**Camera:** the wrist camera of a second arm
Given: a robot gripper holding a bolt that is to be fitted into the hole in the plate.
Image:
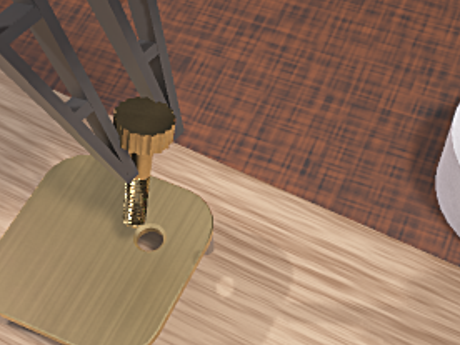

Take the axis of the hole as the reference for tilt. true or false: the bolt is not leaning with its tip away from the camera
true
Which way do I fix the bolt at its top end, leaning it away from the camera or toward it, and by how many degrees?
Toward the camera, 10°
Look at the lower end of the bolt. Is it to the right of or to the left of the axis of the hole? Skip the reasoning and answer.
Left
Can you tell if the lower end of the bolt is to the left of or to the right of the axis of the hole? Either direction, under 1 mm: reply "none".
Left
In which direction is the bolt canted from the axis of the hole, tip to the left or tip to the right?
Left
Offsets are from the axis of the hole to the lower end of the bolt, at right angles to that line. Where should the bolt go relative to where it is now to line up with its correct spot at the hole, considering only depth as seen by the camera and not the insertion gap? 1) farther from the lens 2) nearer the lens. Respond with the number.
1
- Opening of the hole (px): (149, 237)
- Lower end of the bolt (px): (134, 219)
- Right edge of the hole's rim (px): (163, 234)
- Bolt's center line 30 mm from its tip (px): (143, 130)
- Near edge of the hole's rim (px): (152, 249)
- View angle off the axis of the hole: 31 degrees
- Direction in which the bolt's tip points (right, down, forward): [-0.15, 0.67, 0.72]
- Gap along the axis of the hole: 14 mm
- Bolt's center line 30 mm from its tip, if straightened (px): (117, 150)
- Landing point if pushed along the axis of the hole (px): (140, 247)
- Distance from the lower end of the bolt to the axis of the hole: 4 mm
